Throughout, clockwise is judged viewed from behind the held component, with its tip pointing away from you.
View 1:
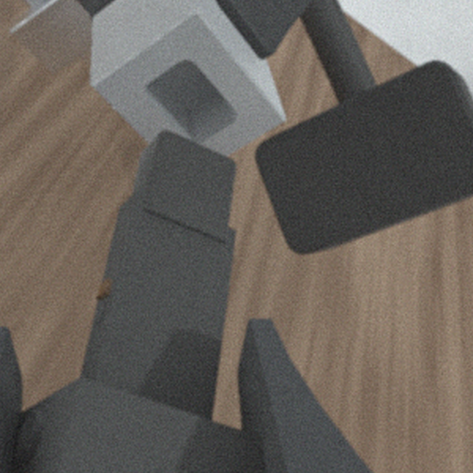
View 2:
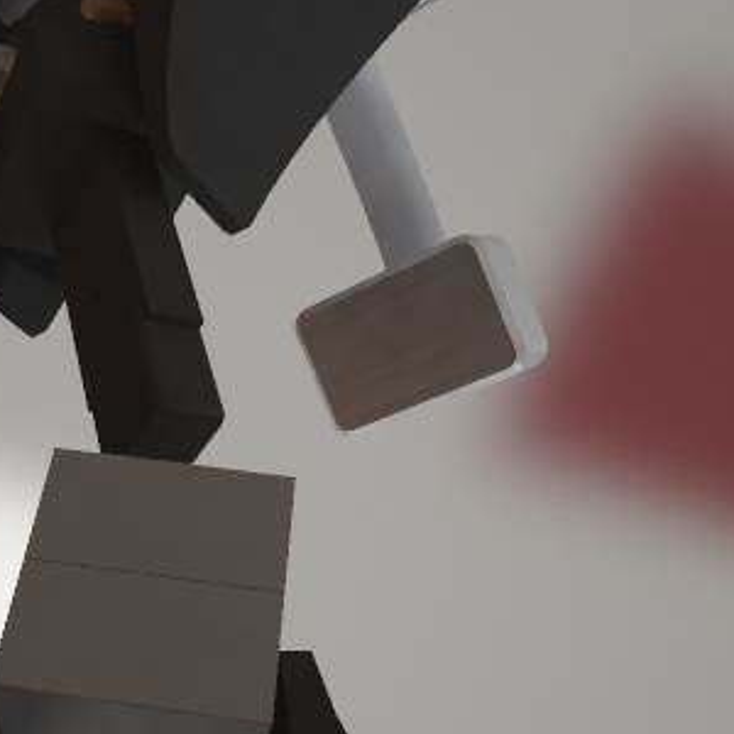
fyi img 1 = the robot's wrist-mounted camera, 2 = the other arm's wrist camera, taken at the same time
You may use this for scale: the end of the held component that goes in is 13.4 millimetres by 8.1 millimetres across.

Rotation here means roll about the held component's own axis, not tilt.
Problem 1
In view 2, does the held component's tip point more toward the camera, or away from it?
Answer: toward

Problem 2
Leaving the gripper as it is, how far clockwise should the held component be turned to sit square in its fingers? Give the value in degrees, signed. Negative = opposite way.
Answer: -25.4
